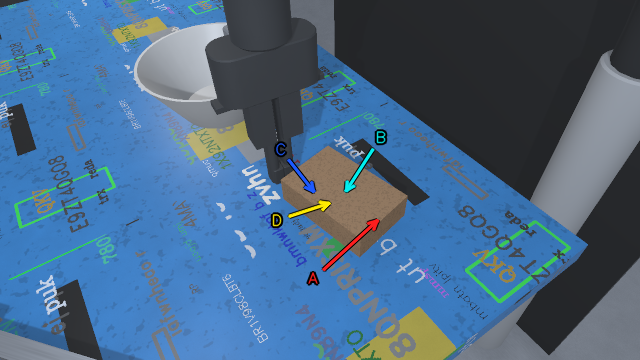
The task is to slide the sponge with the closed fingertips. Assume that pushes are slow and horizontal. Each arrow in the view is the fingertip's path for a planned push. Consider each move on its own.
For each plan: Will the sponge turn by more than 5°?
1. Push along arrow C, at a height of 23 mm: Yes
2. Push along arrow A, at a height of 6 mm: Yes
